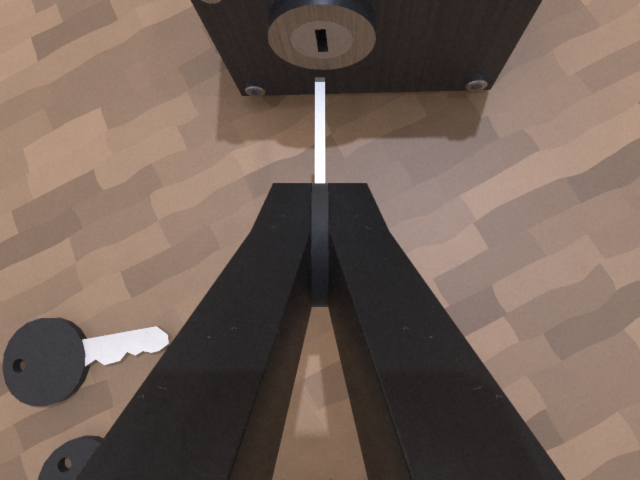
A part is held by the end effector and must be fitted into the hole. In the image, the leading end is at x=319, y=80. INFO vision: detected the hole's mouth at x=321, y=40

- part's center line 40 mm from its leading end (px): x=319, y=257
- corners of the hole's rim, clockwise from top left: x=314, y=29, x=325, y=28, x=328, y=51, x=318, y=51
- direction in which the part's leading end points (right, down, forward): [0.00, -0.98, 0.22]
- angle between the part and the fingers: 47 deg
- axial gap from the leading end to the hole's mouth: 11.0 mm
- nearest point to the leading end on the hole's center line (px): x=320, y=85
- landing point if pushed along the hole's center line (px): x=320, y=35

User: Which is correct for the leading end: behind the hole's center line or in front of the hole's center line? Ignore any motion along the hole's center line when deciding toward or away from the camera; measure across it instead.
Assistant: in front

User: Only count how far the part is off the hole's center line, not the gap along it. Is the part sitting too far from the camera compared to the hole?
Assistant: No

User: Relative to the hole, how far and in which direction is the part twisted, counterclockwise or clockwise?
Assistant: It's twisted 5° clockwise.

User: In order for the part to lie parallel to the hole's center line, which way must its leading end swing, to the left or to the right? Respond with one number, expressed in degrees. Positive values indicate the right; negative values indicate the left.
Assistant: 1

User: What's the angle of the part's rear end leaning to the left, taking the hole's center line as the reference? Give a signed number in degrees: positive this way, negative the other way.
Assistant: -1

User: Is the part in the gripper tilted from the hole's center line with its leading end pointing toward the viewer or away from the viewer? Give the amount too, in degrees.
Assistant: away, 3 deg

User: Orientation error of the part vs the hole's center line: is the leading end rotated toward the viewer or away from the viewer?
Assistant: away
